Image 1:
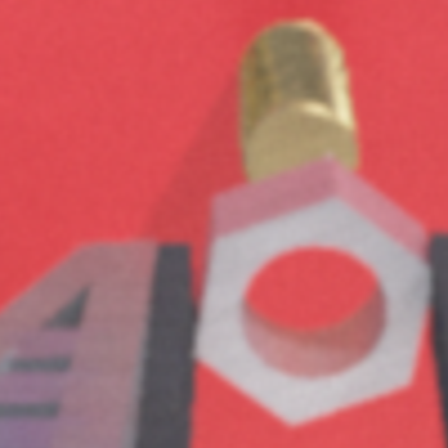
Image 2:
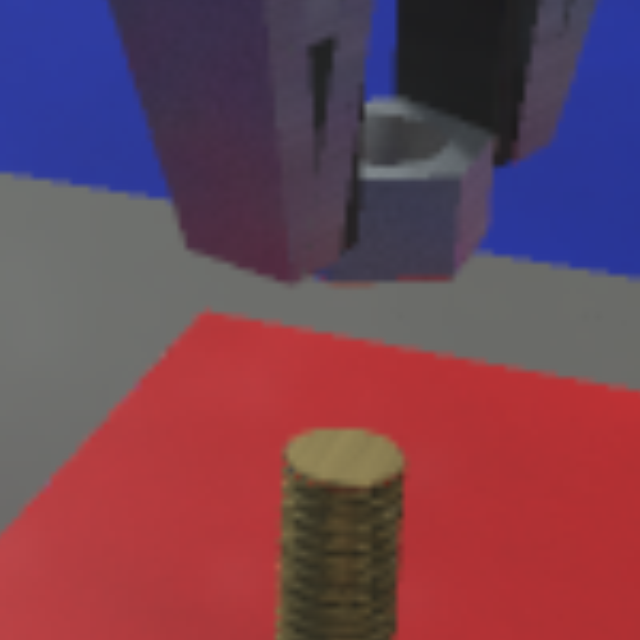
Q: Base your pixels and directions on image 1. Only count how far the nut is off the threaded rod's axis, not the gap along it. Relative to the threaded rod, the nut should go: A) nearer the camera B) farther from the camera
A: A

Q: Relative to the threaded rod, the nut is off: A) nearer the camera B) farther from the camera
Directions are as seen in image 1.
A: B

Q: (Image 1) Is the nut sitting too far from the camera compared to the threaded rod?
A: Yes
